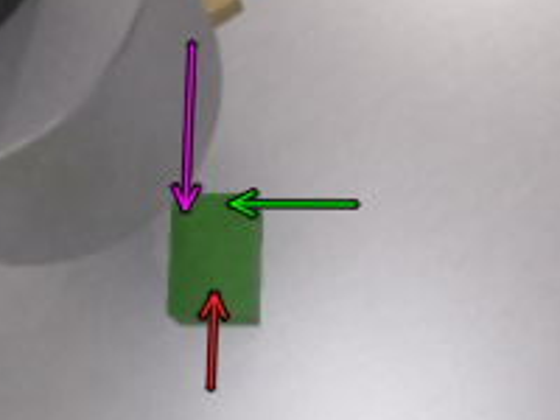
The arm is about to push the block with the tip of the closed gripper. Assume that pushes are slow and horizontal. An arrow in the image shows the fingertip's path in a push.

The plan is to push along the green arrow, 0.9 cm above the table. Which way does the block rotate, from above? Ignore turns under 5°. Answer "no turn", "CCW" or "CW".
CCW
